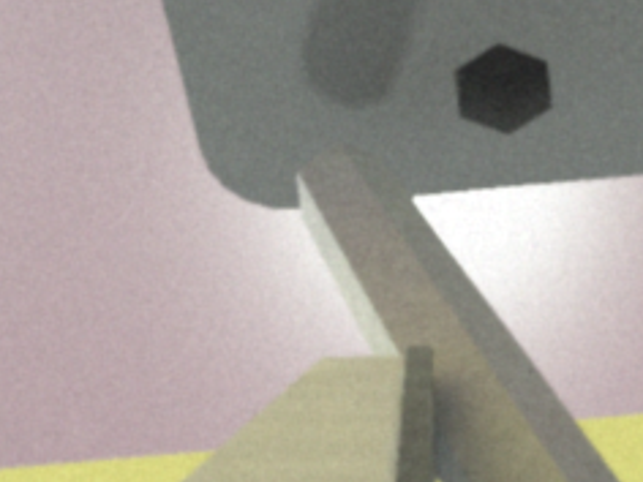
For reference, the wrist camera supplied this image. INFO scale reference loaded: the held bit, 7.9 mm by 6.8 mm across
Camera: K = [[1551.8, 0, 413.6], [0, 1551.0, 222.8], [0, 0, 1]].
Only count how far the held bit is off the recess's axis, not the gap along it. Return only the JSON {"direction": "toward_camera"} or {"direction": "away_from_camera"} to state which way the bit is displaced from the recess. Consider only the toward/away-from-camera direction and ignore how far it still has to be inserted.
{"direction": "away_from_camera"}

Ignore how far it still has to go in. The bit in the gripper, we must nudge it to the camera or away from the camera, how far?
To the camera, 4.4 mm.

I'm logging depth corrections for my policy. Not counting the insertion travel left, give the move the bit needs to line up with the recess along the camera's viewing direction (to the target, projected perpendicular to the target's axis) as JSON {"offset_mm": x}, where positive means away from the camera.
{"offset_mm": -4.4}

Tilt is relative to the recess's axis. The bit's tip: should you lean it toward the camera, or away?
toward

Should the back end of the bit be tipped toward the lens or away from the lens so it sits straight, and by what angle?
Away from the lens, 15°

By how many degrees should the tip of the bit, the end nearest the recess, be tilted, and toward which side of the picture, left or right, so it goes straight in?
15° to the right

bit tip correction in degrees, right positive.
15

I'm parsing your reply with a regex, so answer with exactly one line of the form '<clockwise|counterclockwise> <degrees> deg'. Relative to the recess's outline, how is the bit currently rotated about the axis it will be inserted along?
clockwise 5 deg

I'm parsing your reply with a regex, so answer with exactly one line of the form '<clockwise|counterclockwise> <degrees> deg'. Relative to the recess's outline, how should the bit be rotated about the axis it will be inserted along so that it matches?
counterclockwise 5 deg

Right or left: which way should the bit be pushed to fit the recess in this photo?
It should be pushed to the right.
